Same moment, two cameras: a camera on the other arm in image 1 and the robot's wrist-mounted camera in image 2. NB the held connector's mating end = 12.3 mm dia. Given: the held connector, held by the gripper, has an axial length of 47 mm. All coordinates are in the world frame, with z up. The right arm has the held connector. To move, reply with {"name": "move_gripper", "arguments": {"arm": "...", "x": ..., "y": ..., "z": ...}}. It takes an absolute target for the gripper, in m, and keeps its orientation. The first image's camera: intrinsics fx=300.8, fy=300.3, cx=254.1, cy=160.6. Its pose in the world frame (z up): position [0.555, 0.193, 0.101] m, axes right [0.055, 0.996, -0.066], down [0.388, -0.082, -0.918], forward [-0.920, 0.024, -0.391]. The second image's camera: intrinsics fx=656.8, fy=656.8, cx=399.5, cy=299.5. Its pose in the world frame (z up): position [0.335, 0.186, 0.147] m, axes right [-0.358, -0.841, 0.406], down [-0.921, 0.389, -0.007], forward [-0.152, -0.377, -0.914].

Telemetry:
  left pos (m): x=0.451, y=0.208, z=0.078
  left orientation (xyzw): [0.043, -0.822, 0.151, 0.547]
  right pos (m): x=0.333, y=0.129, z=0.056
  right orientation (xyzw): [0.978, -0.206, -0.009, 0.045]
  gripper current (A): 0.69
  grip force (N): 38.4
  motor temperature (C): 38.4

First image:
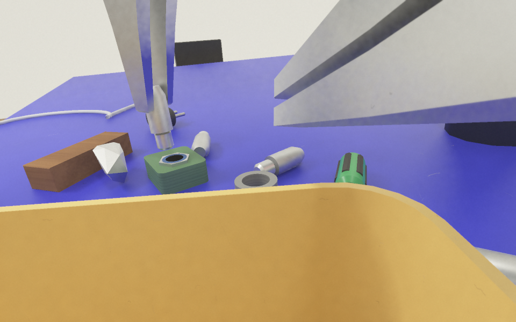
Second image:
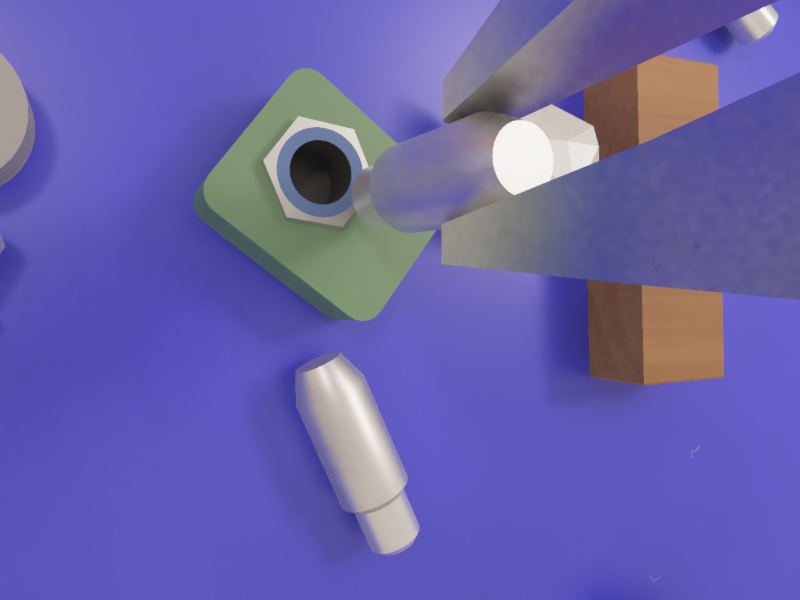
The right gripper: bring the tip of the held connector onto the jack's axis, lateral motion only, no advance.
{"name": "move_gripper", "arguments": {"arm": "right", "x": 0.342, "y": 0.136, "z": 0.056}}
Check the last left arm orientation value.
[0.043, -0.822, 0.151, 0.547]
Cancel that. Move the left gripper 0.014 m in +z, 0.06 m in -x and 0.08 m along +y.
{"name": "move_gripper", "arguments": {"arm": "left", "x": 0.391, "y": 0.288, "z": 0.092}}
